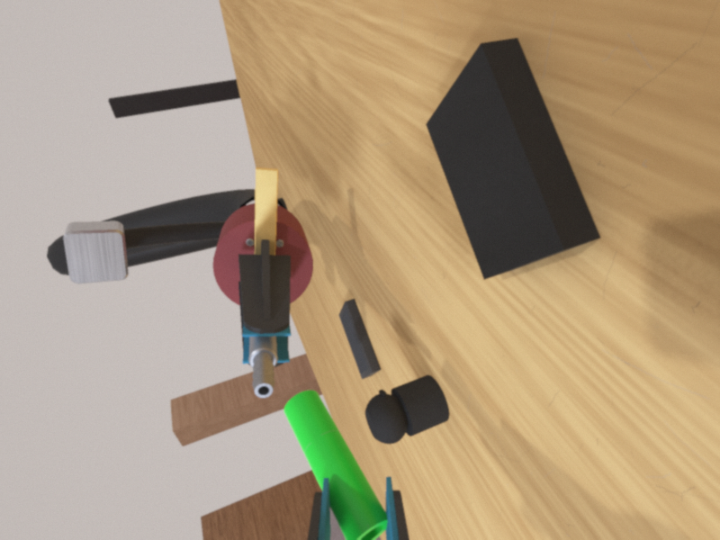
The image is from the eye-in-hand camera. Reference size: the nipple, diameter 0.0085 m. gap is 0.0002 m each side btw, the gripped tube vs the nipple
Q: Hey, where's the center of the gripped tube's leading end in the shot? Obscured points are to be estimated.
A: (301, 402)
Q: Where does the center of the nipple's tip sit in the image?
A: (263, 390)
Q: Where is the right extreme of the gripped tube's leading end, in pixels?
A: (318, 395)
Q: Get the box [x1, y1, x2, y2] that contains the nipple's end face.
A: [254, 383, 272, 397]
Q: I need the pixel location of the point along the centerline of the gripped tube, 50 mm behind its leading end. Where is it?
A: (371, 535)
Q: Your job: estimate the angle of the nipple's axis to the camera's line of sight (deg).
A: 38 degrees
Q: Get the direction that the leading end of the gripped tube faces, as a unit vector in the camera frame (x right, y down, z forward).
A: [-0.50, -0.58, 0.64]
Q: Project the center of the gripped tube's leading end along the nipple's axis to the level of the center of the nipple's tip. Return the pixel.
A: (299, 390)
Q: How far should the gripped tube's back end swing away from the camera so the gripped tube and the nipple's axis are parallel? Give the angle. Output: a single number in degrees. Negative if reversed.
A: -16
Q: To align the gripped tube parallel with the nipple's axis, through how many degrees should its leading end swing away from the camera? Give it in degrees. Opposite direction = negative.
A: 16
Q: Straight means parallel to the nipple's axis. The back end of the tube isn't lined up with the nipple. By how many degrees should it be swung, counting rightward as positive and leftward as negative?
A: -19°
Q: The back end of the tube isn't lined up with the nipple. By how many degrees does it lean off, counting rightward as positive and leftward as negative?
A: +19°
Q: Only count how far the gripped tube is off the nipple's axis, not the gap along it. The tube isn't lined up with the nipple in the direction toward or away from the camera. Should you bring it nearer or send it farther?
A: Nearer
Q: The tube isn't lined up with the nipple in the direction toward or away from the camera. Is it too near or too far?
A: Too far
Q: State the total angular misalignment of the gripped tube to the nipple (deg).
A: 25 degrees
